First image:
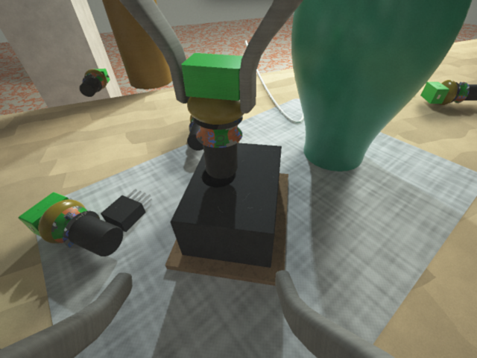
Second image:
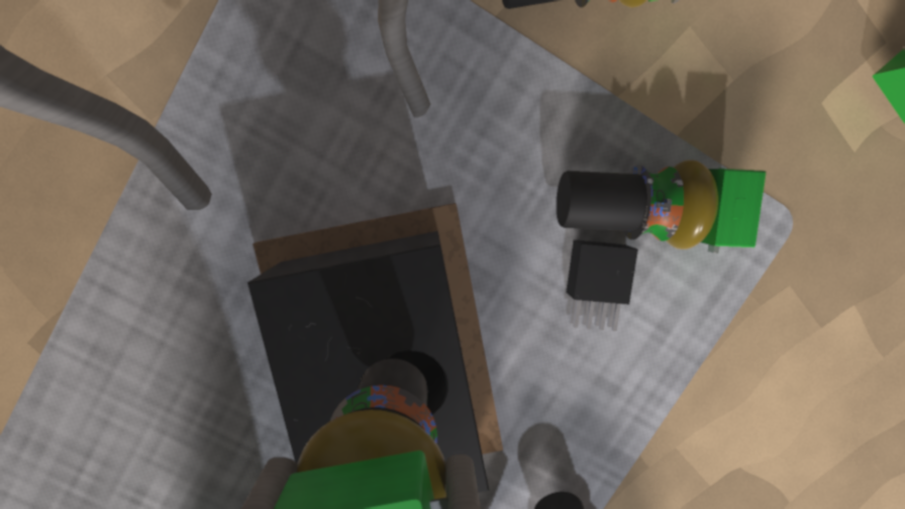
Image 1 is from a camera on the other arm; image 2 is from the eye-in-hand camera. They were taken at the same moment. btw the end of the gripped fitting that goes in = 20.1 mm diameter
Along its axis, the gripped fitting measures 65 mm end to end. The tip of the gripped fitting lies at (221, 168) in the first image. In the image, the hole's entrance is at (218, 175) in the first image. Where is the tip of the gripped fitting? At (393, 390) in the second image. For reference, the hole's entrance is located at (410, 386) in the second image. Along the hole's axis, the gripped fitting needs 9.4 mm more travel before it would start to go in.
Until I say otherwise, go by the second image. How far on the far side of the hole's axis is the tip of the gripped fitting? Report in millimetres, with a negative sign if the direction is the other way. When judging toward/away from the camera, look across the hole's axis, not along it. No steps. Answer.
-2.4

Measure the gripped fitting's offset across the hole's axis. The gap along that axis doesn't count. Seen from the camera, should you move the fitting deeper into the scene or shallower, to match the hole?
Deeper

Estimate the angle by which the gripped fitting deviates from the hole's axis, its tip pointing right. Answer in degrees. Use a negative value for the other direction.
2

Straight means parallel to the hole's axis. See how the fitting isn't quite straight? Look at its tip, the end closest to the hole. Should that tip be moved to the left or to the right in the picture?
Left

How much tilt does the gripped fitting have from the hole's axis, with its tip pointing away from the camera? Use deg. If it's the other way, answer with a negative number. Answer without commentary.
-1

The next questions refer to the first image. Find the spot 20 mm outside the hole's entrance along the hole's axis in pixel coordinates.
(215, 151)

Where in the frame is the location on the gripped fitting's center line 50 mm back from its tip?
(217, 92)

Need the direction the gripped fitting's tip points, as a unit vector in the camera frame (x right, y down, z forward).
[-0.01, 0.75, 0.66]

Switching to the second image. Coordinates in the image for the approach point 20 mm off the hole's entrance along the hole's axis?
(408, 416)

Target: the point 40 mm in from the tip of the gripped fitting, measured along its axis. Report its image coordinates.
(374, 471)

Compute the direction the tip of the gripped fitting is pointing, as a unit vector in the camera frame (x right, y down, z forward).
[-0.01, -0.17, 0.98]

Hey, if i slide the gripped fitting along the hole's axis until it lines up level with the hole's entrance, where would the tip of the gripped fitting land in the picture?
(395, 377)

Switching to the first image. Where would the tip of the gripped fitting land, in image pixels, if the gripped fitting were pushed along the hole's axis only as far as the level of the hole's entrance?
(222, 179)

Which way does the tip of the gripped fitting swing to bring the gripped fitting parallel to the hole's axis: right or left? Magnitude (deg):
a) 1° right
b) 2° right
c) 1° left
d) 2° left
b

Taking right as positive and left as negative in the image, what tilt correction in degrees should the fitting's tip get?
2°
